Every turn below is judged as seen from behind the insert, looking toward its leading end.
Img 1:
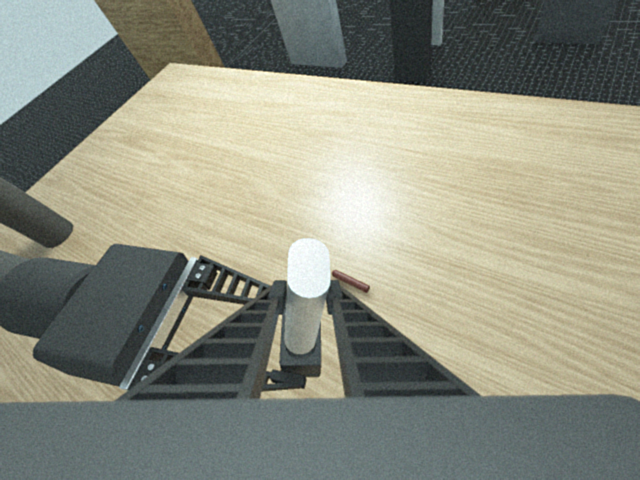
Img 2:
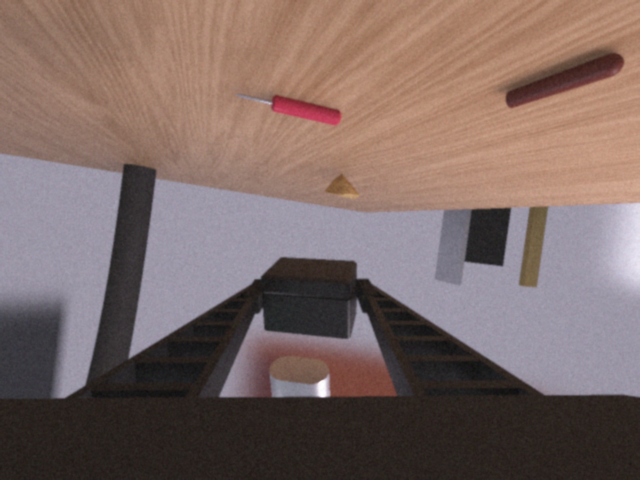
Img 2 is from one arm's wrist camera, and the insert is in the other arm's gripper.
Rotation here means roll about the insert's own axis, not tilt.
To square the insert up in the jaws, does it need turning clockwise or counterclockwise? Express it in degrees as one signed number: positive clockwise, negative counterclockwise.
0
